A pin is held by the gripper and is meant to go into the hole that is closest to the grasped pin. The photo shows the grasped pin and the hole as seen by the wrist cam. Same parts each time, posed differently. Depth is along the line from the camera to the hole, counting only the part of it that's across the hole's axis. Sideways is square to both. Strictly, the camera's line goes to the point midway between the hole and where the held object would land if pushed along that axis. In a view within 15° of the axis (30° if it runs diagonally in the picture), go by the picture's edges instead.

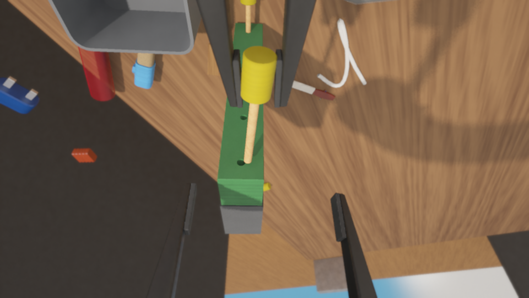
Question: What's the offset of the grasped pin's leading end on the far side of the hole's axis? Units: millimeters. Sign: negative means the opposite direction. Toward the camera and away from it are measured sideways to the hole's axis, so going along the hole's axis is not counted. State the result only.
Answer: 0
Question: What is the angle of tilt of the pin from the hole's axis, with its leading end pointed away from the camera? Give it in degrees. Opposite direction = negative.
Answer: -2

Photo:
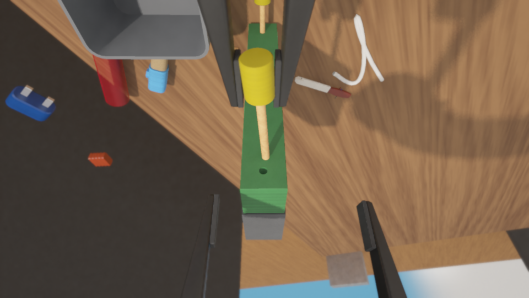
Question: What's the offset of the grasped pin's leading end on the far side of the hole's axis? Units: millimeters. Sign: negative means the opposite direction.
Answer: 9
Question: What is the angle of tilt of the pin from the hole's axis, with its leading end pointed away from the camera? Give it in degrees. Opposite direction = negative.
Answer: 1

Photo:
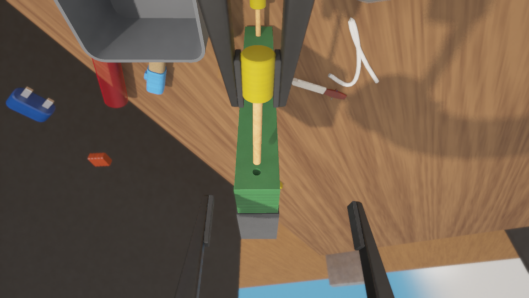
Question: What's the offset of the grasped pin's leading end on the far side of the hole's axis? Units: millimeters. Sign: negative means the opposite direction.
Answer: 3
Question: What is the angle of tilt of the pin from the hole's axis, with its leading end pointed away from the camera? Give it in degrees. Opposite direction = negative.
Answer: -4

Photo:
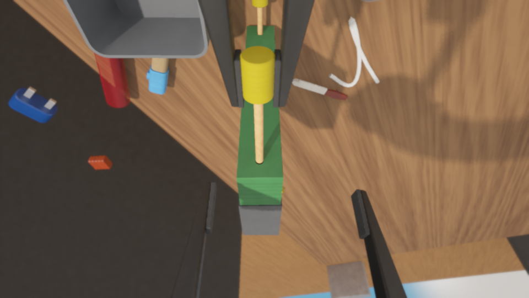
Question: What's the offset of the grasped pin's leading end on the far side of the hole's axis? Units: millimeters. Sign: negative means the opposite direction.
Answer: 0
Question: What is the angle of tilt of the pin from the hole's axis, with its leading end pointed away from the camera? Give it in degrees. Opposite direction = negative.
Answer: 0

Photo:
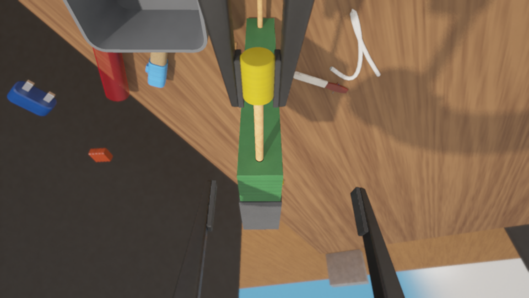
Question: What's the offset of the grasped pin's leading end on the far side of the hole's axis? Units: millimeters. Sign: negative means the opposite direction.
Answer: 0
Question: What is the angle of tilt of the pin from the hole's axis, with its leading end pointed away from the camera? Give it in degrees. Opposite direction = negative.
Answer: 0

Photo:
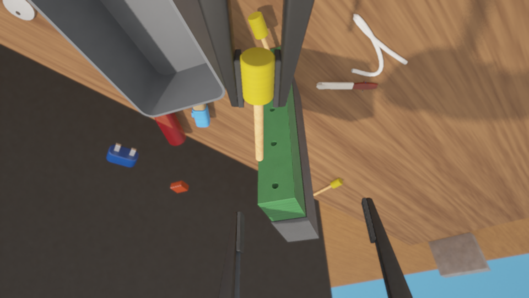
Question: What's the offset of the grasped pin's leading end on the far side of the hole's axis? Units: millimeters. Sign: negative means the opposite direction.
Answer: -2

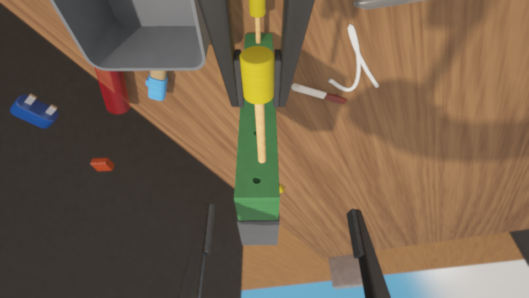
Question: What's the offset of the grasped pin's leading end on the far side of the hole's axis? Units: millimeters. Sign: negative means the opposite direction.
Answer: 7
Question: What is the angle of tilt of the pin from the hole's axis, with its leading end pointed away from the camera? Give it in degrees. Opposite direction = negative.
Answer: -2

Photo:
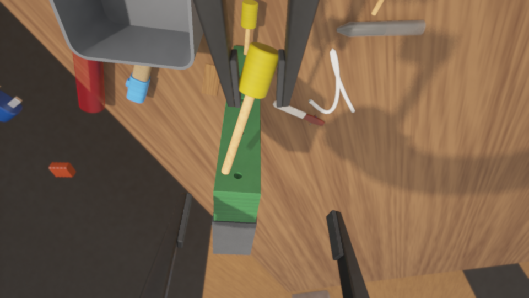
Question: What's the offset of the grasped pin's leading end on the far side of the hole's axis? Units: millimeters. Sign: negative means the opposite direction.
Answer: -5
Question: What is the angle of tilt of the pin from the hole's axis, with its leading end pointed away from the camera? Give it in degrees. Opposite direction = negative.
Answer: -12
